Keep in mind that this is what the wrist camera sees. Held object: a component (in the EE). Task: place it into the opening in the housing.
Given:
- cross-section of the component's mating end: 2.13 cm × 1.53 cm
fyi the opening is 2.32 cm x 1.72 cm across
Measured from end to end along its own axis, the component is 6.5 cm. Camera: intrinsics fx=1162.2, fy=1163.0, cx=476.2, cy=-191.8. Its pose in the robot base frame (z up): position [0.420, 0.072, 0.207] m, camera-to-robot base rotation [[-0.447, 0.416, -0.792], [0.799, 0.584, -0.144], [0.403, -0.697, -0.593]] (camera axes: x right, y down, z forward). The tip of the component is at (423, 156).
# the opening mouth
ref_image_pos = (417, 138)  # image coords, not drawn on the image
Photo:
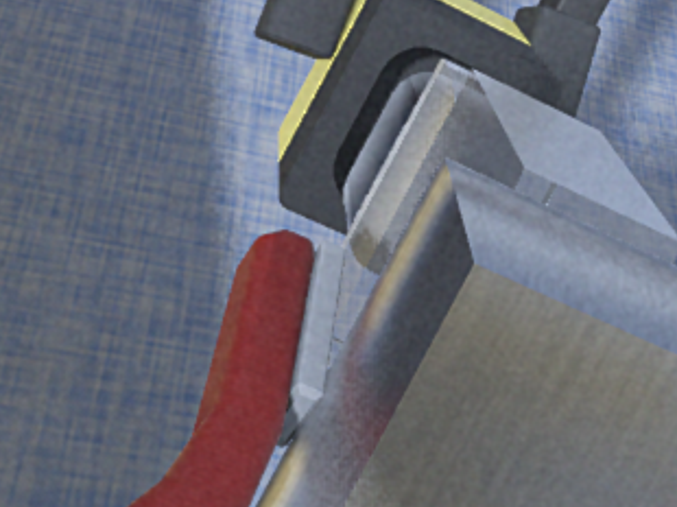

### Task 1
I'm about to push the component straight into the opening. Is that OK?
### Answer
Yes. It's lined up and straight, so slide it straight in.

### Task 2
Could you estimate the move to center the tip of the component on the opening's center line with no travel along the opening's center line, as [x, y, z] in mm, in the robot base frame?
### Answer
[0.0, 0.0, 0.0]

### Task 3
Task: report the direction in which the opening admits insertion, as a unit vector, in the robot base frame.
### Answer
[-0.74, -0.33, -0.59]

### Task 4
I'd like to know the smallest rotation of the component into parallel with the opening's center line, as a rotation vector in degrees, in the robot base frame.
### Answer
[0, 0, 0]
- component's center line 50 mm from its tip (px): (495, 386)
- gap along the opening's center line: 6.3 mm
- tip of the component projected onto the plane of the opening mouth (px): (417, 138)
